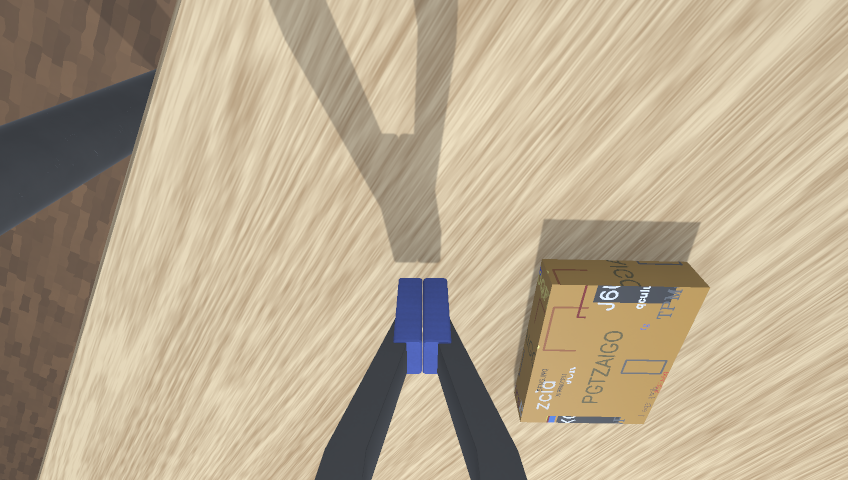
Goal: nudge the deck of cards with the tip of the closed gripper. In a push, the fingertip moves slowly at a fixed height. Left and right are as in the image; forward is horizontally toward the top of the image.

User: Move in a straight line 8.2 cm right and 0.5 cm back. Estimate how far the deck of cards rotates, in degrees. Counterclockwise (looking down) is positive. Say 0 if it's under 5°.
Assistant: -39

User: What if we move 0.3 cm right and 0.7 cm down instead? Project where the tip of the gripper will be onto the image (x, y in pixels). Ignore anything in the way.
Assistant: (429, 281)
